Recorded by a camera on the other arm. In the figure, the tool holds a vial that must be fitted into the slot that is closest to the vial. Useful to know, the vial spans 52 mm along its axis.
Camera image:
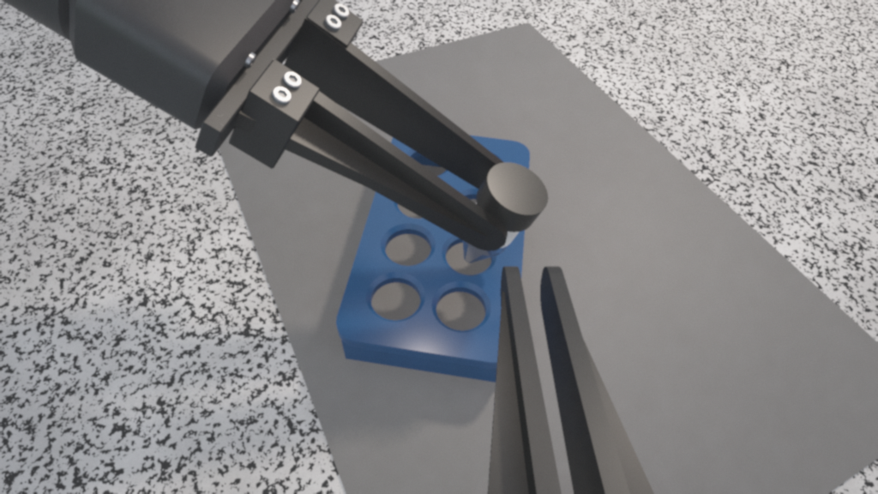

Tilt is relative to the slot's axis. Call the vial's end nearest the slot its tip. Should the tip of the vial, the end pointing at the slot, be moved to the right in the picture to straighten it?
Yes
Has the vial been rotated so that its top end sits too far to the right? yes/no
yes
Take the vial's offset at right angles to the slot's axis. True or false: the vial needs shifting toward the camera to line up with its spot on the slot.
False
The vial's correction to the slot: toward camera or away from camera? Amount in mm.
Away from camera, 3.6 mm.
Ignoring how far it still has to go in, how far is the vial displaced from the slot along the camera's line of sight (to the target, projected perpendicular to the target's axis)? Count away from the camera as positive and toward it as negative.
-3.6 mm
